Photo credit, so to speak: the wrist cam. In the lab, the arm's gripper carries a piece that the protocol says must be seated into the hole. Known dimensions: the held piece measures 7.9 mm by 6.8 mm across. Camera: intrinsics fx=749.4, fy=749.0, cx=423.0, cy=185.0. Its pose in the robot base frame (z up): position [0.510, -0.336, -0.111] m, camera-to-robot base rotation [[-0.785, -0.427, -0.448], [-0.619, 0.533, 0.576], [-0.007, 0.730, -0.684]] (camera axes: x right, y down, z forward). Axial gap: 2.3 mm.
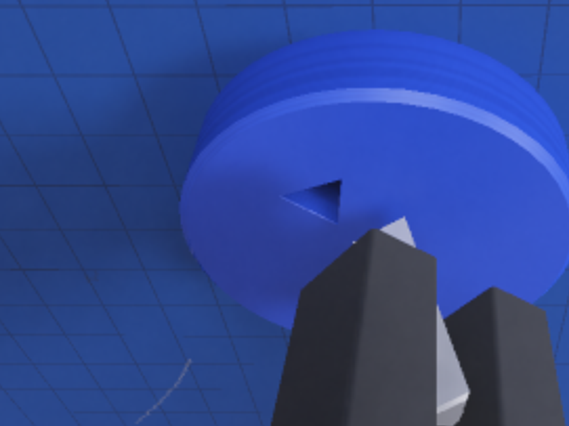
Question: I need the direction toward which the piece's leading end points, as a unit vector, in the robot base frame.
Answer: [0.23, 0.18, -0.96]

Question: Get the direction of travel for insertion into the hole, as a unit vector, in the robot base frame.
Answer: [0.00, 0.00, -1.00]

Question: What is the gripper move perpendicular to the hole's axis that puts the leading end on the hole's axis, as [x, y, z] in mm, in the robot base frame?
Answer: [9.7, 1.7, 0.0]

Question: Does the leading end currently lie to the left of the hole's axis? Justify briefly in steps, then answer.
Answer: Leading end at (384, 236), hole at (319, 200)
Gap along the axis ≈ 2.3 mm
Pushed straight in, it lands at (385, 223)
Its miss has a component of 67.5 px right
Scale that way ≈ 7.32 px/mm
Offset = 67.5 / 7.32 = 9.2 mm
Answer: No

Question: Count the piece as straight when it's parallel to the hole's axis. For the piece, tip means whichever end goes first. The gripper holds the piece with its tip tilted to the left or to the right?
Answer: The tip is tilted to the left.

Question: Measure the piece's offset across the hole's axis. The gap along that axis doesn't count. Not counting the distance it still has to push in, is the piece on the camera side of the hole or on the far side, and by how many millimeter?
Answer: On the far side, 3.5 mm.

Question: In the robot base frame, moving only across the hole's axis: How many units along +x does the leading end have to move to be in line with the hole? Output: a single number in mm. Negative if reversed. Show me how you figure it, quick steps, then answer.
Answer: Move right ≈ -9.2 mm, along [-0.86, -0.51, 0.00]
Move to the far side ≈ -3.5 mm, along [-0.51, 0.86, 0.00]
x: -9.2 × -0.86 + -3.5 × -0.51 = 9.7 mm
Answer: 9.7

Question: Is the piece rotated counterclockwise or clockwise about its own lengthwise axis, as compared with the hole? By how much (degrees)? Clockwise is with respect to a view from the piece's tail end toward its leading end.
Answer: 0°

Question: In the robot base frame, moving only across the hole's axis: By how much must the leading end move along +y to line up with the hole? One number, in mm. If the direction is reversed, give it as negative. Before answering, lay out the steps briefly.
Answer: Move right ≈ -9.2 mm, along [-0.86, -0.51, 0.00]
Move to the far side ≈ -3.5 mm, along [-0.51, 0.86, 0.00]
y: -9.2 × -0.51 + -3.5 × 0.86 = 1.7 mm
Answer: 1.7
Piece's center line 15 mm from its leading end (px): (415, 325)
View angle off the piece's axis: 52°
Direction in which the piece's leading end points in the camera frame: [-0.29, -0.70, 0.65]
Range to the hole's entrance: 10.2 cm
